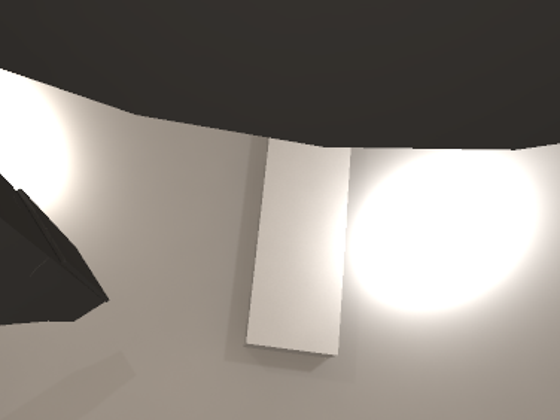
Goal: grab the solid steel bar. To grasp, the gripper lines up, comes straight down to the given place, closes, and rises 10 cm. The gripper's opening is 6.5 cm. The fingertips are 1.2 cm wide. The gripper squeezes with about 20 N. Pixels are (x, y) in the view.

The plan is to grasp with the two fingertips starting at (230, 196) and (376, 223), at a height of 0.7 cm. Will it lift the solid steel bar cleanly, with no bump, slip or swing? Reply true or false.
true
